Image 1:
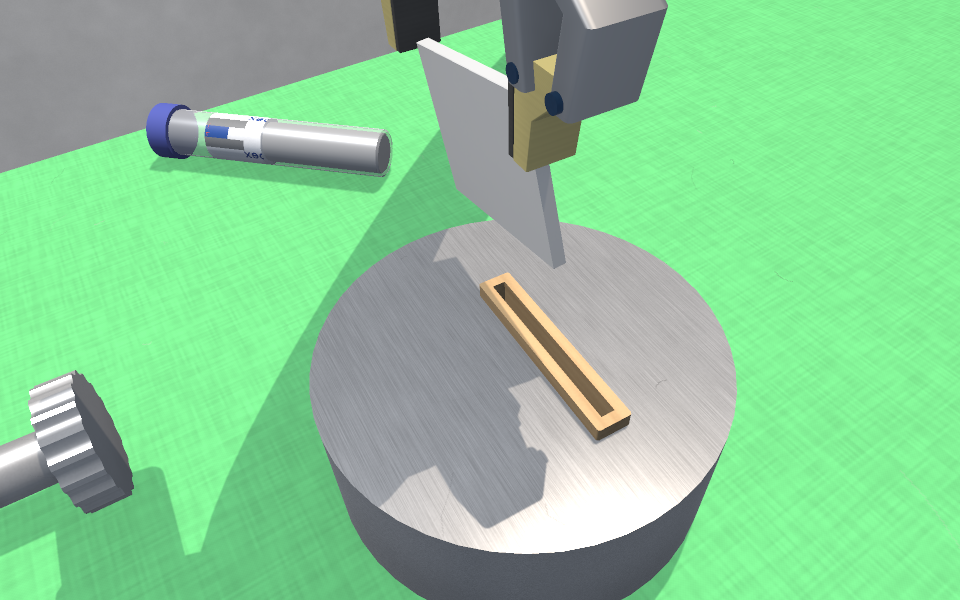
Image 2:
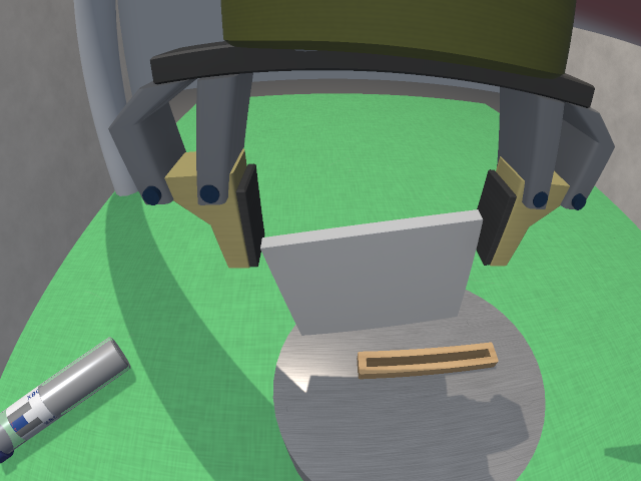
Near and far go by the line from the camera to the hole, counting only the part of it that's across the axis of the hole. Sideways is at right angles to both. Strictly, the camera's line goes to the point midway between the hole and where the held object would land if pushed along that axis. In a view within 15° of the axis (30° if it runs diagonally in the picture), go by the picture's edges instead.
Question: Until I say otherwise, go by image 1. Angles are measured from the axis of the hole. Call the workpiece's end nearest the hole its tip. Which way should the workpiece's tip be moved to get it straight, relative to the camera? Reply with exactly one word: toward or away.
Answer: away
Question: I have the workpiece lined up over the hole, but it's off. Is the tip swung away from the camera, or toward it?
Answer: Toward the camera.
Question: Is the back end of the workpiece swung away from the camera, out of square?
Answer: Yes
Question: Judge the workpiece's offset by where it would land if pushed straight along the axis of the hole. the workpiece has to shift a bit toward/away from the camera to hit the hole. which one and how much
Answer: toward, 25 mm
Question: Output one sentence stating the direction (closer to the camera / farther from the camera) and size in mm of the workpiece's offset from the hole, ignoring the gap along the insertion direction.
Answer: The workpiece is 25 mm farther from the camera.
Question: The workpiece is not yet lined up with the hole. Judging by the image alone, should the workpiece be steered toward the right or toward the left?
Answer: Toward the right
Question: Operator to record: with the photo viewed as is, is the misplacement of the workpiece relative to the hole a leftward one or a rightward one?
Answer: Leftward
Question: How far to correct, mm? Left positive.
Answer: -15 mm
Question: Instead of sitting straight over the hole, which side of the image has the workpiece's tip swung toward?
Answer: Right
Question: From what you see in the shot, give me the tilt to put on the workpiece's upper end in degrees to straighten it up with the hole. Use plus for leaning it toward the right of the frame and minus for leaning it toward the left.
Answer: 11°
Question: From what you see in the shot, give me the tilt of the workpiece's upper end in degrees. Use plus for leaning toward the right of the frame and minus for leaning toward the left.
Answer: -11°
